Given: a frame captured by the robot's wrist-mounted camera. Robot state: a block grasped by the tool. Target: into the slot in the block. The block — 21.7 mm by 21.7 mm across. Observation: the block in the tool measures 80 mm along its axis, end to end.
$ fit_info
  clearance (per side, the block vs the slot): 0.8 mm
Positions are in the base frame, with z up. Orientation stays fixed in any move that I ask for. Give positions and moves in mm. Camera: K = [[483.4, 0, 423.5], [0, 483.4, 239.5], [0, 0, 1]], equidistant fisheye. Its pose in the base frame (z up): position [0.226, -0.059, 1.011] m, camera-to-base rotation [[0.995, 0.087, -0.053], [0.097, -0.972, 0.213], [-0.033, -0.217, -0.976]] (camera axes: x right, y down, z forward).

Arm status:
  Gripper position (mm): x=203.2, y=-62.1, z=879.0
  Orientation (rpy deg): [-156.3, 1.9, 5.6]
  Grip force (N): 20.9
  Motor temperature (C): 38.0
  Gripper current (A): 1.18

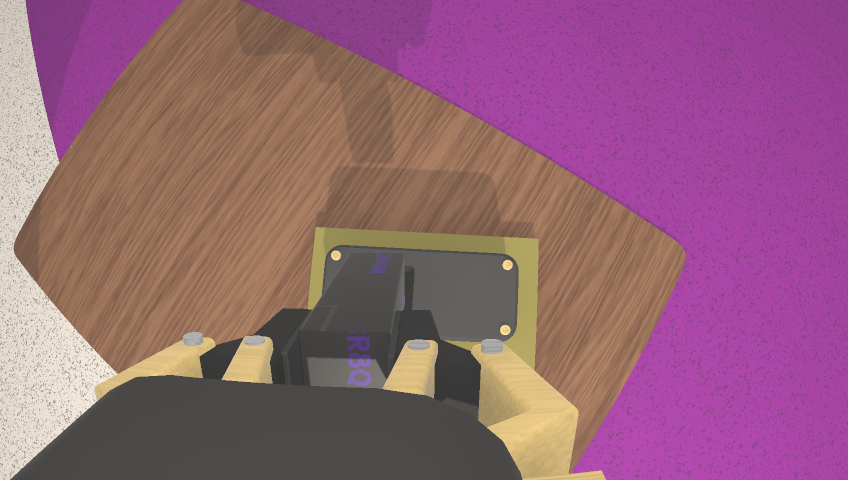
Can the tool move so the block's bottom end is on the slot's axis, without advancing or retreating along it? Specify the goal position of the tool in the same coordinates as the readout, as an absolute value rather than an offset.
x=204.5, y=-63.0, z=879.0
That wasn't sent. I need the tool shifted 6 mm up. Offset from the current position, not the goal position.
x=0.0, y=0.0, z=6.0
